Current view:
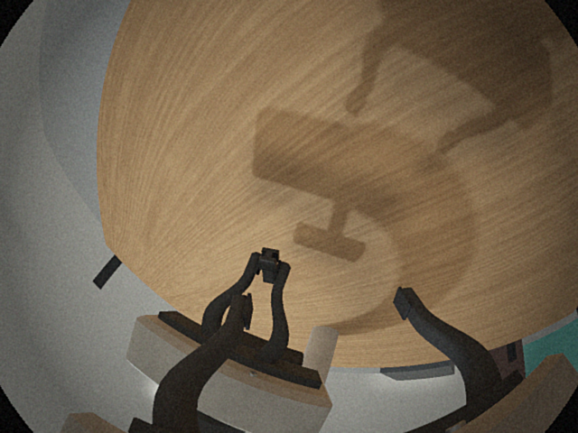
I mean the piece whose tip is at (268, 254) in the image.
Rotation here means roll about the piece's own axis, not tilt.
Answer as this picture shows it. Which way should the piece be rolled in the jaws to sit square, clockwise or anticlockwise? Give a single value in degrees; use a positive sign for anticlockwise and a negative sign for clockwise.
-9
